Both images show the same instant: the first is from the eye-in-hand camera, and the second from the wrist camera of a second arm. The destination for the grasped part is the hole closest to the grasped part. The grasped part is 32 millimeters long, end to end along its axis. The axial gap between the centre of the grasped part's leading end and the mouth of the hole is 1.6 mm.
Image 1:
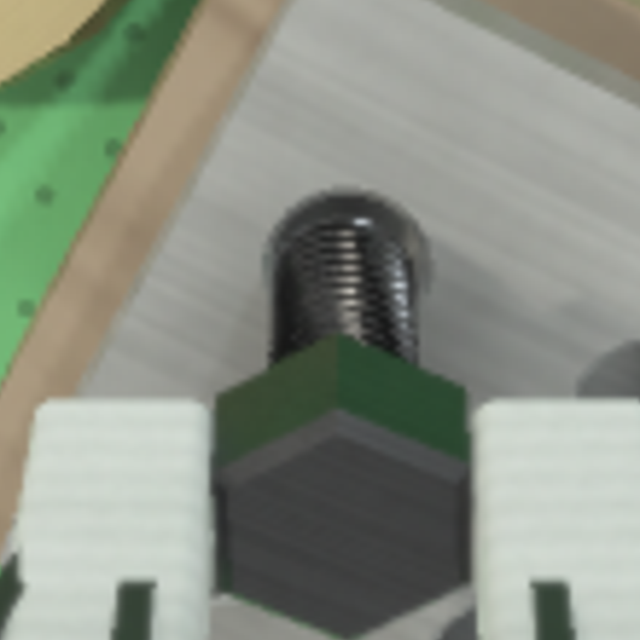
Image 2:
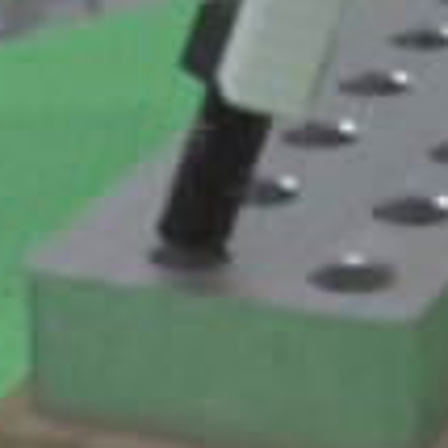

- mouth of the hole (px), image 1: [347, 270]
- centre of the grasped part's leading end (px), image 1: [343, 273]
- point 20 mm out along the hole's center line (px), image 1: [346, 334]
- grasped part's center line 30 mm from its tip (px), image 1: [343, 523]
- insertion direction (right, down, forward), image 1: [0.00, 0.02, 1.00]
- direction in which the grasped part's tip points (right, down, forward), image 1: [0.00, -0.31, 0.95]
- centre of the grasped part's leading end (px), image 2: [190, 242]
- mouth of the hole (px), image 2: [190, 253]
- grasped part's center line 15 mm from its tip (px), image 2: [227, 135]
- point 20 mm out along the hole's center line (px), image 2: [188, 105]
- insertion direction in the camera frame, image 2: [0.06, 0.91, 0.42]
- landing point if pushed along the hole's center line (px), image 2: [190, 254]
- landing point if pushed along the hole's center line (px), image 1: [343, 269]

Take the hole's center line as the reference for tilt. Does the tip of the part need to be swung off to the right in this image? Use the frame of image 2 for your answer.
Yes.

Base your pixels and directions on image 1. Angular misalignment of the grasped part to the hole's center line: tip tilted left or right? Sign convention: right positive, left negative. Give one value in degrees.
0
